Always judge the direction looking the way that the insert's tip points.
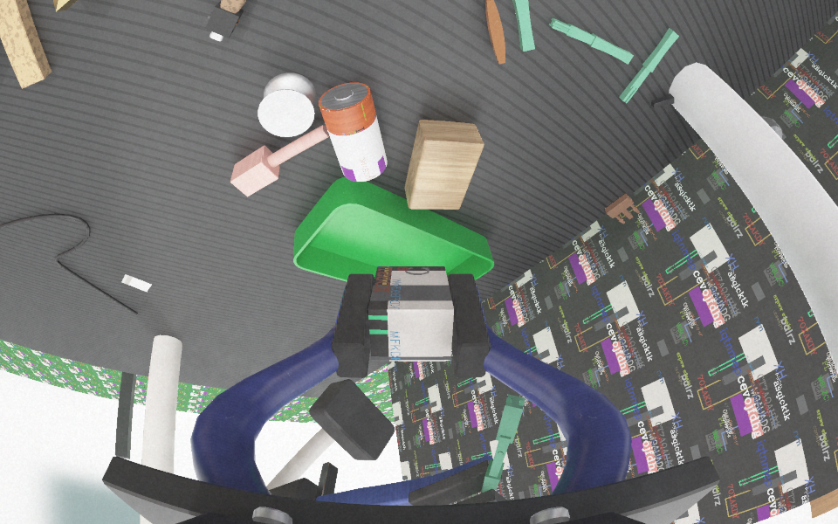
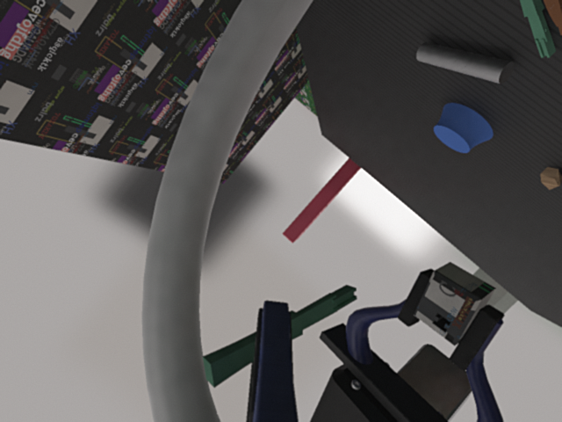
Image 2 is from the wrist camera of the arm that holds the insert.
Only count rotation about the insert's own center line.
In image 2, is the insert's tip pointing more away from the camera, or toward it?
Away

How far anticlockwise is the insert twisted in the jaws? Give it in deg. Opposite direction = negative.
21.6

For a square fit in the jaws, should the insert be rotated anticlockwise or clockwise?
Clockwise
